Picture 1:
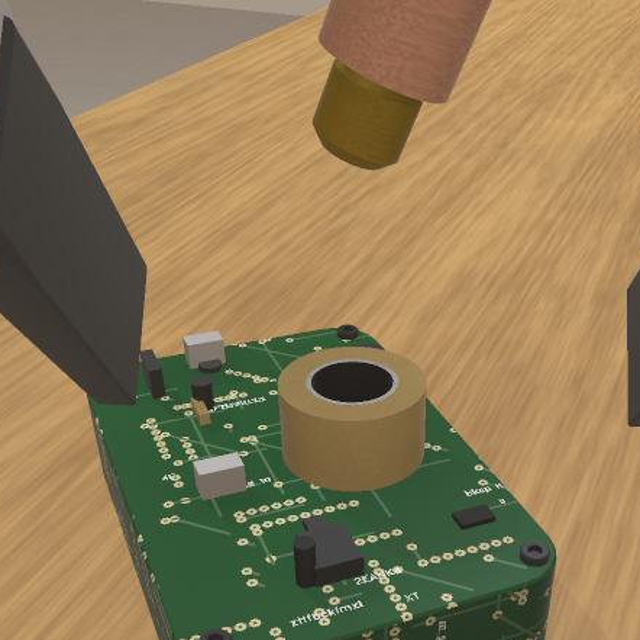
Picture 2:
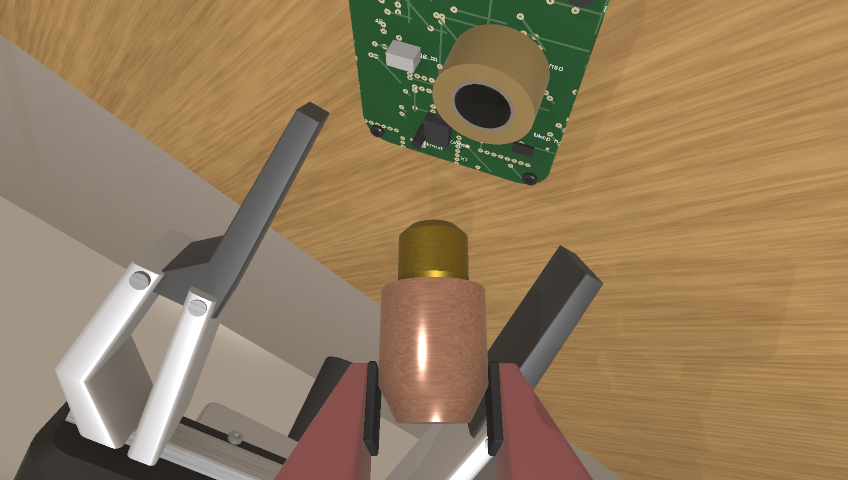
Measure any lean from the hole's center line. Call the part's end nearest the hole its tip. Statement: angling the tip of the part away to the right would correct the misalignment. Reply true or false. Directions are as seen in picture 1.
true
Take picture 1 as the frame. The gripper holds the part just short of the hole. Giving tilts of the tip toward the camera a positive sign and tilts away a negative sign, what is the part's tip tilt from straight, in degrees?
-2°
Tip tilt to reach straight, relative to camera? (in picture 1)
2° toward the camera.
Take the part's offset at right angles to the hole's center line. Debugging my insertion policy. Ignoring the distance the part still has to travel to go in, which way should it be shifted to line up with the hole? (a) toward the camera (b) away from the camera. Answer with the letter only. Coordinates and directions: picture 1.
a
